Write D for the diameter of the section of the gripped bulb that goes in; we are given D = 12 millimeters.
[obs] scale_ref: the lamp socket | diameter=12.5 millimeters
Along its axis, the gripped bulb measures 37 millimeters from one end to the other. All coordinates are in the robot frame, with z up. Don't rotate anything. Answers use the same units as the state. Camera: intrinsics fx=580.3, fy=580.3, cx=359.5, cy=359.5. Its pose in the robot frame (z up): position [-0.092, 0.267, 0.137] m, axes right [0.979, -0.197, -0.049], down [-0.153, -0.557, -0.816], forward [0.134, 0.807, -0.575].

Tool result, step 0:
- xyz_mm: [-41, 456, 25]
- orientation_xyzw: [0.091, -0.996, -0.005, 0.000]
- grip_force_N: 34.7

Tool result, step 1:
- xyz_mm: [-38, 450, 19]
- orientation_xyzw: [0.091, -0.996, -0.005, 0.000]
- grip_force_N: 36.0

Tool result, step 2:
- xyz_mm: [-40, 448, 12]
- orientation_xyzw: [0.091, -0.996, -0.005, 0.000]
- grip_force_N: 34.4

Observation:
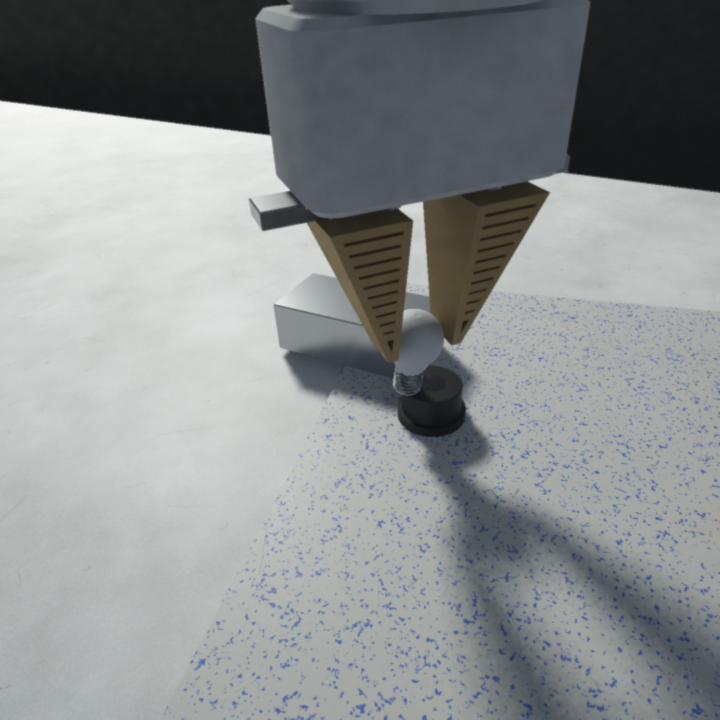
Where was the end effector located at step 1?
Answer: [-38, 450, 19]
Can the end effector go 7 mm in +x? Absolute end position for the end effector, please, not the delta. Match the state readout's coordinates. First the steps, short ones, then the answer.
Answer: Now at [-40, 448, 12]
Move by [7, 0, 0]
x: -40 + 7 = -33
y: 448 + 0 = 448
z: 12 + 0 = 12
Final answer: [-33, 448, 12]
